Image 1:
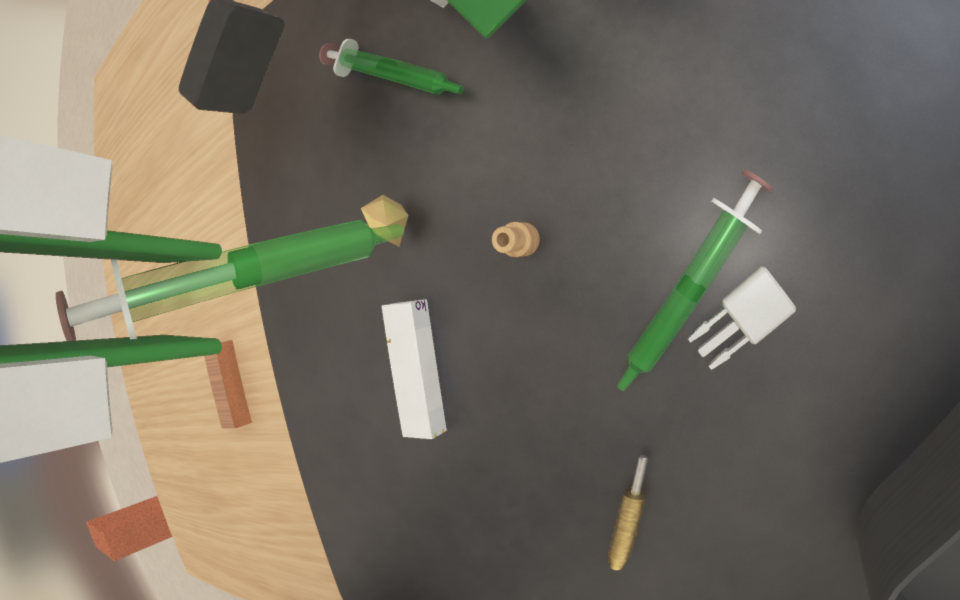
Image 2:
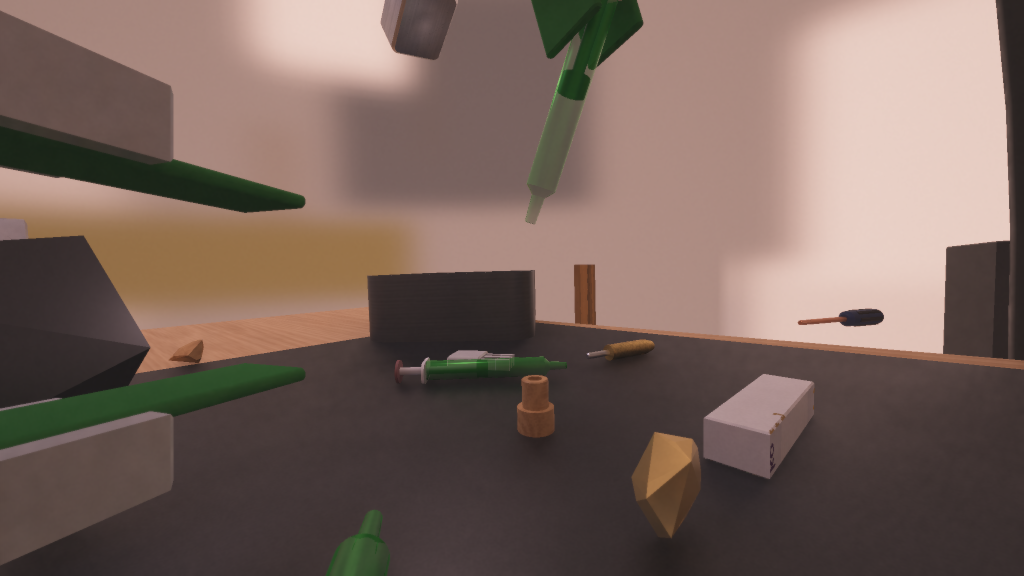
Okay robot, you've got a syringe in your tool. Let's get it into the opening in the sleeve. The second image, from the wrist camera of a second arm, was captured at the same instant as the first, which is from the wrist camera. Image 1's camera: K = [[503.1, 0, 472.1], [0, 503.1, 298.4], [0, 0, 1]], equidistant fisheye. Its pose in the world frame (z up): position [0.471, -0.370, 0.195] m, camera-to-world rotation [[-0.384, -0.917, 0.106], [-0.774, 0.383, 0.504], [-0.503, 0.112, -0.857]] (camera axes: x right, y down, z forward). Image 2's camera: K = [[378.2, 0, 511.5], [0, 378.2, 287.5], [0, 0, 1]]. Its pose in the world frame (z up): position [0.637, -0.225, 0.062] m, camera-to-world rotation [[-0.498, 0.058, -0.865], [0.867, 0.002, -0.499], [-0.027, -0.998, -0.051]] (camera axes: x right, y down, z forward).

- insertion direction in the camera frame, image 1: [0.50, -0.11, 0.86]
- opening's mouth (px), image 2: (534, 378)
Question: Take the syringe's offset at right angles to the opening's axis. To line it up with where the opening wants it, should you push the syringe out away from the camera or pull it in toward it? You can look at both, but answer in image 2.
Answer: Push out
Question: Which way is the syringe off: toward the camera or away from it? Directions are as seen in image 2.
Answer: Toward the camera, 5.2 mm.
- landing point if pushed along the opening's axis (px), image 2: (533, 382)
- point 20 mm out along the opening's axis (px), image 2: (533, 326)
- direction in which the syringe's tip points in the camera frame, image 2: [-0.30, 0.93, 0.21]
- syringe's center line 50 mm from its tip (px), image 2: (575, 78)
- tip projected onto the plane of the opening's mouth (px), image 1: (494, 230)
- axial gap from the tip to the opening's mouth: 5.88 cm
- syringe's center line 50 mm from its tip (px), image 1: (236, 270)
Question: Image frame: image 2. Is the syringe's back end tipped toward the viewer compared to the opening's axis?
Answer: yes
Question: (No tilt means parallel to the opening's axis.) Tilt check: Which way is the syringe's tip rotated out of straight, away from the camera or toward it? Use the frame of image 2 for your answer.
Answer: The tip is rotated 9° away from the camera.
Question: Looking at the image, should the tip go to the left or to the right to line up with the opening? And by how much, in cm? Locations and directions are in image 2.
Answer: right, 0.04 cm
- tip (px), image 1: (400, 230)
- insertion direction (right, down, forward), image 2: [0.03, 1.00, 0.05]
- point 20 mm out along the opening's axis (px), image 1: (477, 240)
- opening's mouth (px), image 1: (502, 239)
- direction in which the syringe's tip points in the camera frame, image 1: [0.74, -0.26, 0.62]
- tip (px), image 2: (529, 222)
